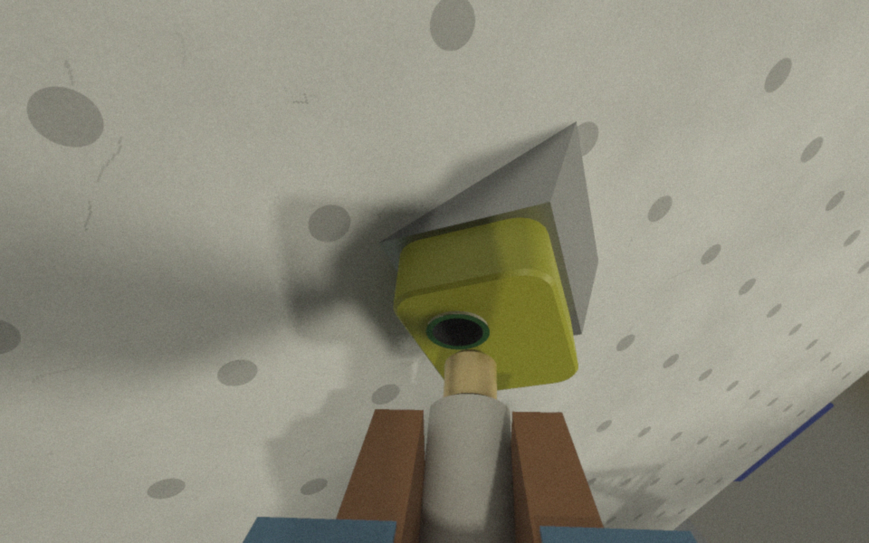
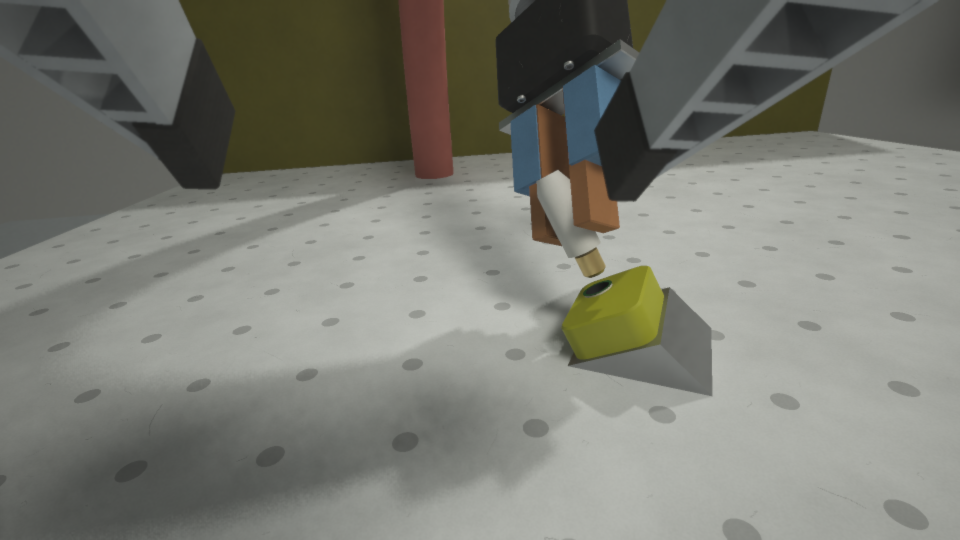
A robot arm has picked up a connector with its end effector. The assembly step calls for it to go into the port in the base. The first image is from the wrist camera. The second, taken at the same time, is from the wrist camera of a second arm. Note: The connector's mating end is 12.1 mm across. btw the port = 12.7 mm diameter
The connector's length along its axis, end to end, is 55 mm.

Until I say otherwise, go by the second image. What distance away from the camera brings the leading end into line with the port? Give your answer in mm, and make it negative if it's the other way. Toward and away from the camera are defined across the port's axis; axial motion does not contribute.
+1.8
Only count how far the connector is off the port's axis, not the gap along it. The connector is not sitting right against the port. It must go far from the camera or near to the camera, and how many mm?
Far from the camera, by 1.8 mm.
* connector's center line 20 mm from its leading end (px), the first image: (469,440)
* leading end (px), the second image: (596,273)
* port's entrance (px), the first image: (457,332)
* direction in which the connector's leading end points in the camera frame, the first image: [0.07, -0.75, 0.66]
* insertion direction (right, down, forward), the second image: [0.47, 0.87, 0.16]
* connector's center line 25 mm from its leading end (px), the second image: (574,230)
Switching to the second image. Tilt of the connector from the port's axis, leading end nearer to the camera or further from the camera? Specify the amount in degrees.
nearer, 2°
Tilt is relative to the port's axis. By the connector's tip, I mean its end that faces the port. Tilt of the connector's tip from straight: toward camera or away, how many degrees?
Toward, 2°
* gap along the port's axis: 7.7 mm
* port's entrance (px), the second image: (597,288)
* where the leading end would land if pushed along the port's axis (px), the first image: (470,332)
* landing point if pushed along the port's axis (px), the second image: (602,286)
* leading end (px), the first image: (470,358)
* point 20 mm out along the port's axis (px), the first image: (456,407)
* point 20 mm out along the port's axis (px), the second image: (580,254)
